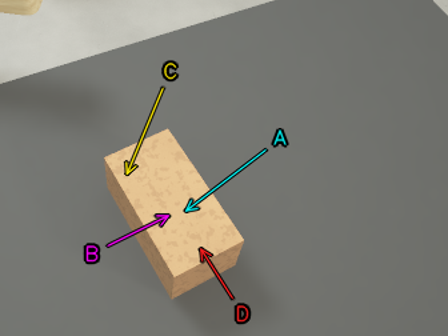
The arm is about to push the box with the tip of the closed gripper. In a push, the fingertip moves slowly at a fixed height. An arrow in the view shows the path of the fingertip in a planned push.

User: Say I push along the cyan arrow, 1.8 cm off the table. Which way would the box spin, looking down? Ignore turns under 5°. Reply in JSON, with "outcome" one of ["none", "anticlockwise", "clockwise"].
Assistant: {"outcome": "clockwise"}
